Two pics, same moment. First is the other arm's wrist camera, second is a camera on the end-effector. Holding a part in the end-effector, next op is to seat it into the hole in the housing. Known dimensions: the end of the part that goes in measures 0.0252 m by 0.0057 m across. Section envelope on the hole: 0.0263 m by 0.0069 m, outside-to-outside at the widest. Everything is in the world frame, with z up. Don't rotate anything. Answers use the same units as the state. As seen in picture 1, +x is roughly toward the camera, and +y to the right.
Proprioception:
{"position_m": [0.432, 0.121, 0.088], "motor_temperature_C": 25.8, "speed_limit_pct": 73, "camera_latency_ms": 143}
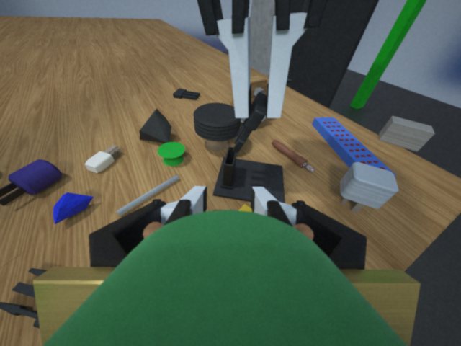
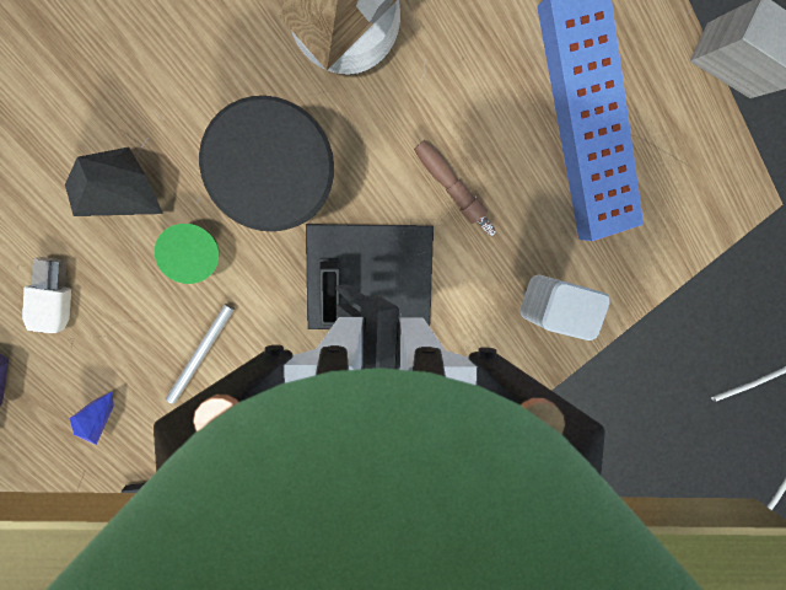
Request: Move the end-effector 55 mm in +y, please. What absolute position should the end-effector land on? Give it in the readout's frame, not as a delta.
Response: [0.432, 0.176, 0.088]
